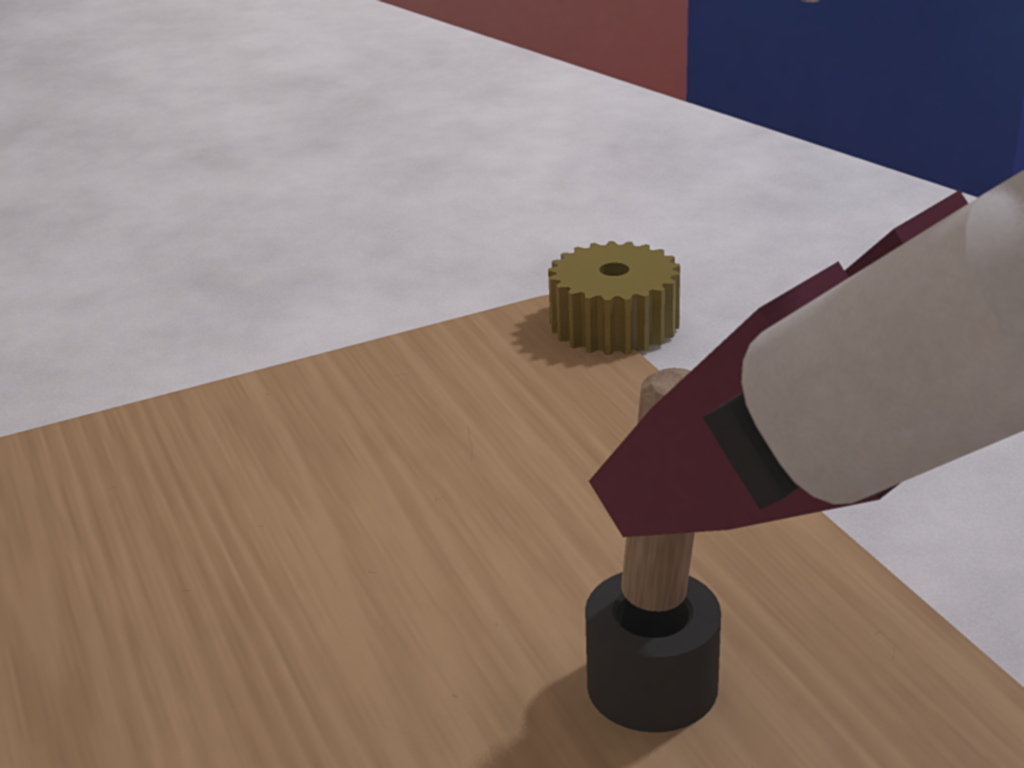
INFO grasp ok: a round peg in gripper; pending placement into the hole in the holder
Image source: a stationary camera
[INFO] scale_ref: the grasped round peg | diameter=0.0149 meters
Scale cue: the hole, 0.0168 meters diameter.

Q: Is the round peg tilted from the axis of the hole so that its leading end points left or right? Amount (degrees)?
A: Left, 5°

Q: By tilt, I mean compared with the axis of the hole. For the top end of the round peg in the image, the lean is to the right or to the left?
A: right

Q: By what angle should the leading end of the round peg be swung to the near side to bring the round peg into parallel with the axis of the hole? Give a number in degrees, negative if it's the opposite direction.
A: 4

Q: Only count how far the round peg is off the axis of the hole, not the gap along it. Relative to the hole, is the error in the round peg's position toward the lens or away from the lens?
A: Away from the lens

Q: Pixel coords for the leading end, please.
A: [653, 594]

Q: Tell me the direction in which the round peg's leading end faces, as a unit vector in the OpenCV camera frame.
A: [-0.02, 0.81, 0.59]

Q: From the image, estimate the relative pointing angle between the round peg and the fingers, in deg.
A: 39°

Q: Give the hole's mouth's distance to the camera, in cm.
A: 32.1 cm

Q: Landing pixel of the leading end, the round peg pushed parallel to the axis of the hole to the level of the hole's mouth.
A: [653, 605]

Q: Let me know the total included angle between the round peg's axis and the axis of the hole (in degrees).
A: 6°
